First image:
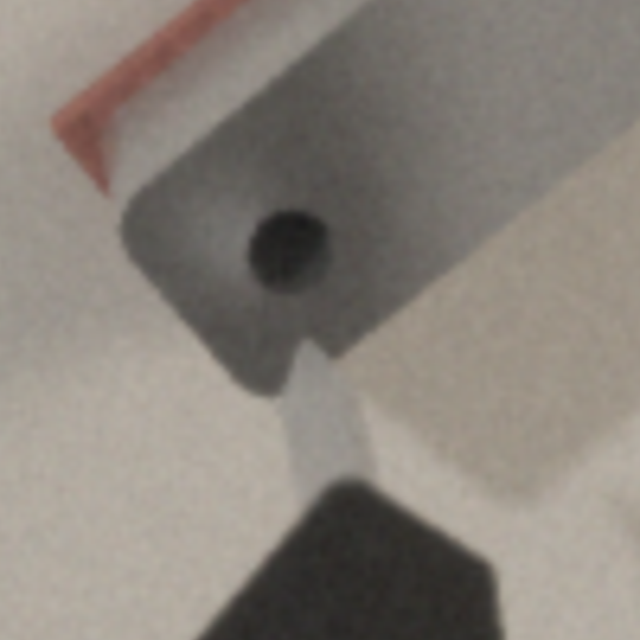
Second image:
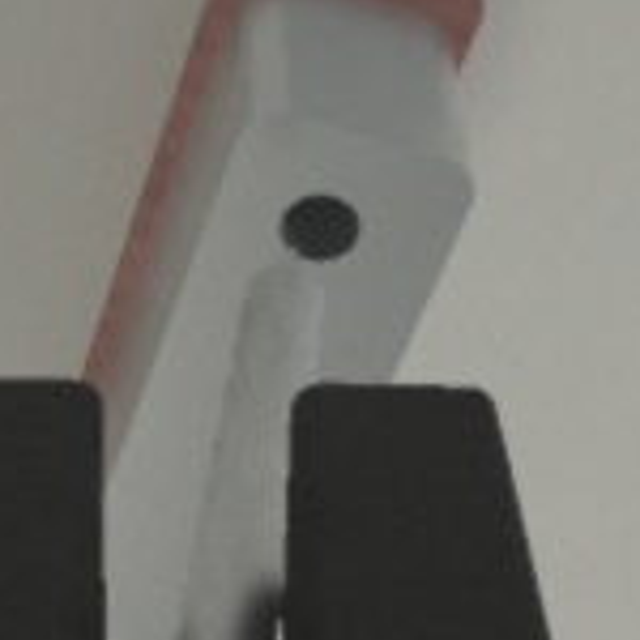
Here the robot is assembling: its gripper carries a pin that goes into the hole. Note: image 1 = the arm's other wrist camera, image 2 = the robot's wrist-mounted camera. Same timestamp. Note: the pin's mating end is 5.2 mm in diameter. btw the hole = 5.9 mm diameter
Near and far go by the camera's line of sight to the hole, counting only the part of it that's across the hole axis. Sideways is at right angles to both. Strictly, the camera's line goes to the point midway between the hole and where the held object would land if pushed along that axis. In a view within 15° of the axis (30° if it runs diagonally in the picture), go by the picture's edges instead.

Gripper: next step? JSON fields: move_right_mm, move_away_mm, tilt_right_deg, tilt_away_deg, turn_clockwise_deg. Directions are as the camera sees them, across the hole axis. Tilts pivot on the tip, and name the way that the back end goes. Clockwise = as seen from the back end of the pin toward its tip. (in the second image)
{"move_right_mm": 2.1, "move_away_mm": 3.2, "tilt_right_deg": 5, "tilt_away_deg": 10, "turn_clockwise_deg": 0}
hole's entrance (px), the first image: (290, 253)
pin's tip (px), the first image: (307, 345)
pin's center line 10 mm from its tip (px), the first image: (324, 425)
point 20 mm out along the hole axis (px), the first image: (330, 347)
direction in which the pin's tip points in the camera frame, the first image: [-0.11, -0.65, 0.76]
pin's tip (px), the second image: (291, 252)
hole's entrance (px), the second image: (320, 228)
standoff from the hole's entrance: 0.8 cm
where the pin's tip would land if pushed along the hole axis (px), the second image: (289, 192)
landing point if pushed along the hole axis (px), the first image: (292, 308)
